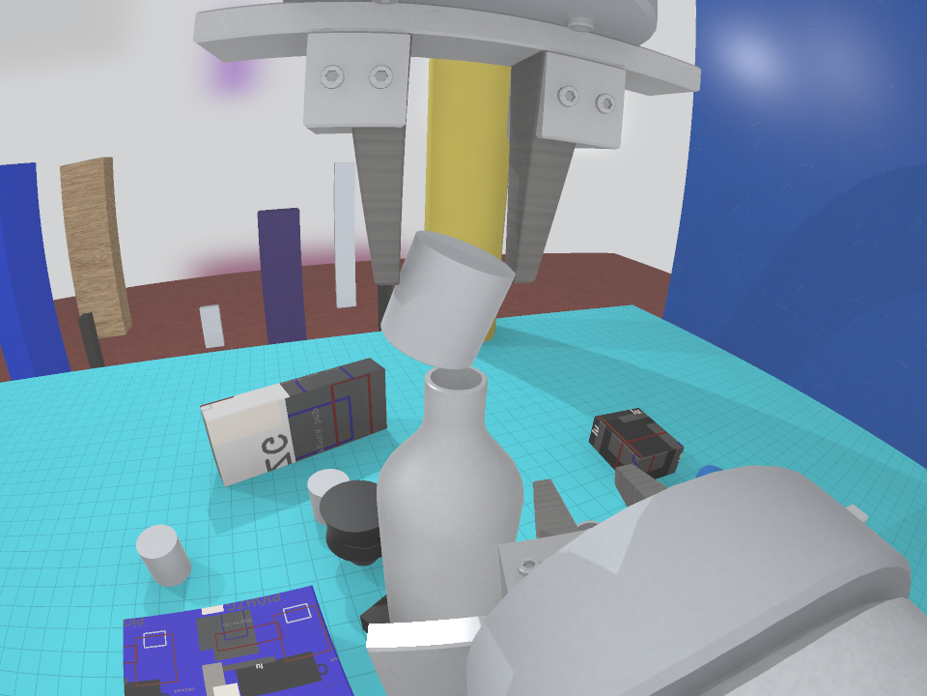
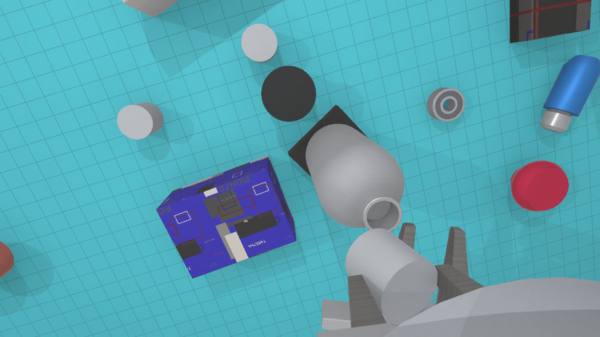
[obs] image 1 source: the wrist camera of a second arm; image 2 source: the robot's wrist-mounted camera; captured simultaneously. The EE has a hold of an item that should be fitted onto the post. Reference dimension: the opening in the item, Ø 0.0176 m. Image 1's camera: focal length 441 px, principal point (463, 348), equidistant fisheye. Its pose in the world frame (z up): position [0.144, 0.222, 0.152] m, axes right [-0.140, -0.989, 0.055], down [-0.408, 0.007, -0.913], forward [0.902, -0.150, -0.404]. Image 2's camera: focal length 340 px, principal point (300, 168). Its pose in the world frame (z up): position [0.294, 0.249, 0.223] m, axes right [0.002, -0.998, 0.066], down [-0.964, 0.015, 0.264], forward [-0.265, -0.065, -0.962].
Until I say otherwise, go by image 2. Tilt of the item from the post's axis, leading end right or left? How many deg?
19.5 degrees left
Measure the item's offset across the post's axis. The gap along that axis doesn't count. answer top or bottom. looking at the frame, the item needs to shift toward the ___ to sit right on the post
top
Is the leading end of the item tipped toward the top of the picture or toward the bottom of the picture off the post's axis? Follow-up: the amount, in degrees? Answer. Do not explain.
3.8 degrees up
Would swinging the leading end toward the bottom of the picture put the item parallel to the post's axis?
Yes
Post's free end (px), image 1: (456, 377)
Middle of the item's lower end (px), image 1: (427, 341)
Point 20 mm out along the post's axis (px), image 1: (460, 301)
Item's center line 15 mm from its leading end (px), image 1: (454, 279)
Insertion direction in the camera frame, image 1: [-0.06, 0.91, 0.40]
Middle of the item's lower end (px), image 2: (370, 255)
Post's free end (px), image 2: (382, 216)
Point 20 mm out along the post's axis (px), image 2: (400, 239)
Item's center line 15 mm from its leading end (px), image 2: (397, 279)
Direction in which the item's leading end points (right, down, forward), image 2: [-0.40, -0.31, 0.87]
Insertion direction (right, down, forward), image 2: [-0.07, -0.26, 0.96]
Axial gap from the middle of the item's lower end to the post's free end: 1.37 cm
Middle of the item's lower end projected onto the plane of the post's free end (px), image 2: (361, 237)
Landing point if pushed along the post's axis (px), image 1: (426, 396)
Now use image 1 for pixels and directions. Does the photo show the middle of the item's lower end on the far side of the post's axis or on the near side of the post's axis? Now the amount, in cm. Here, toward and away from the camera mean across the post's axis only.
0.99 cm to the near side
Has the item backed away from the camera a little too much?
No
